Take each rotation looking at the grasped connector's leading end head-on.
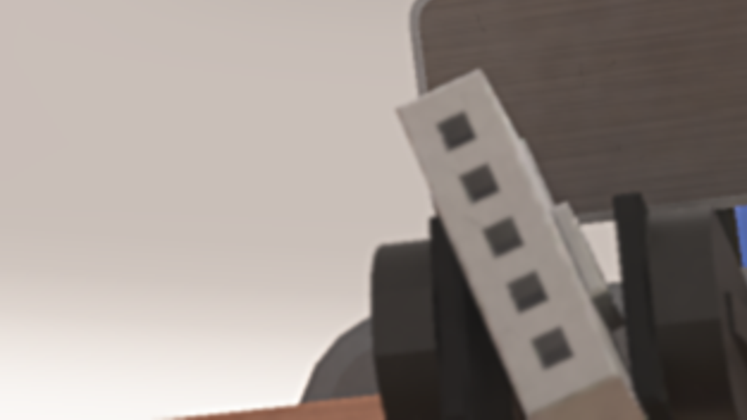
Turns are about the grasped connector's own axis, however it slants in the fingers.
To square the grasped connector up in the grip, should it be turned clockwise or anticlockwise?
clockwise

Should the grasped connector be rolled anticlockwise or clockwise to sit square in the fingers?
clockwise

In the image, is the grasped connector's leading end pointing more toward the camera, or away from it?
toward
